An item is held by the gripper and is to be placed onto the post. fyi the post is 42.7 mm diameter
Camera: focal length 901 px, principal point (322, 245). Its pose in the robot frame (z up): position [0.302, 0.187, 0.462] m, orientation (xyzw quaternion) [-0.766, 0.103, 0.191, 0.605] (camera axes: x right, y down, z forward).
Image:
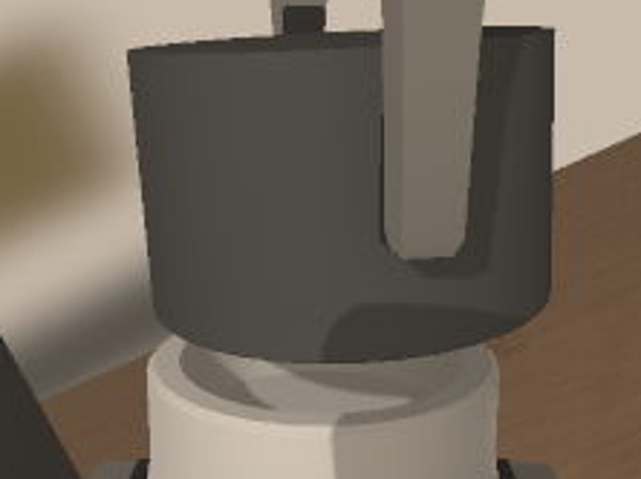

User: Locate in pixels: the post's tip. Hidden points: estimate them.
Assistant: (322, 352)
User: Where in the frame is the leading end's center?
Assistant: (350, 289)
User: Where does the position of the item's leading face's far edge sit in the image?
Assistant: (348, 239)
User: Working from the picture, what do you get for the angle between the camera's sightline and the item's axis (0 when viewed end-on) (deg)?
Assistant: 72°
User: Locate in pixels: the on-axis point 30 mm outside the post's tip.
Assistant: (322, 107)
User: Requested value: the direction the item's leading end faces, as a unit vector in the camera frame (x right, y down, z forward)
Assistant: [0.05, 0.96, 0.26]
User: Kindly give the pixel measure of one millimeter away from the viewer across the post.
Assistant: 2.9
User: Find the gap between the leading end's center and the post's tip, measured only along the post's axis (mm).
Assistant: 7.8 mm
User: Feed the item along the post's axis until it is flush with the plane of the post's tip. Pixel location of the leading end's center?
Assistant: (350, 349)
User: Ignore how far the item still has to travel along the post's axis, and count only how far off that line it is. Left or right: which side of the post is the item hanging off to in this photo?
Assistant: right
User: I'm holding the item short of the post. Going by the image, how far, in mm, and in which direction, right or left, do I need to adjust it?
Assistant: 3.4 mm, left
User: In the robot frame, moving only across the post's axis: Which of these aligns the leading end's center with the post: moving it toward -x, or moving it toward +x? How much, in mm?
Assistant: -x, 3.0 mm
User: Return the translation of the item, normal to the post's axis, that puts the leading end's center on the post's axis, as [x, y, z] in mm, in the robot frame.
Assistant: [-3.0, -1.5, 1.4]
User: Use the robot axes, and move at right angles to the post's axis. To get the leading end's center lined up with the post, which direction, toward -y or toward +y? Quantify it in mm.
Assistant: -y, 1.5 mm
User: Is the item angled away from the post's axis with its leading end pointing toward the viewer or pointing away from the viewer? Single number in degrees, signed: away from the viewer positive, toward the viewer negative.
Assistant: 1
